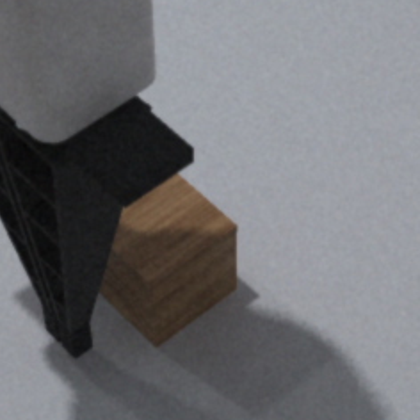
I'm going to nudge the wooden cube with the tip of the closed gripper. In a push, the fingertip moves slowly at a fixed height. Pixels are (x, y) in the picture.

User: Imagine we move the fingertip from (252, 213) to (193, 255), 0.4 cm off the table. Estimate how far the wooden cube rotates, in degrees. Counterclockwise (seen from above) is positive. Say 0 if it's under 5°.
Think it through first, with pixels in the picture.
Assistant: In the picture, it goes mostly left.
The center of mass is at (160, 254). Projected to the push's height, it's at (162, 278).
The push's line passes through the center of mass.
Pushing left, through the center of mass, slides it with almost no turn.
Answer: 0
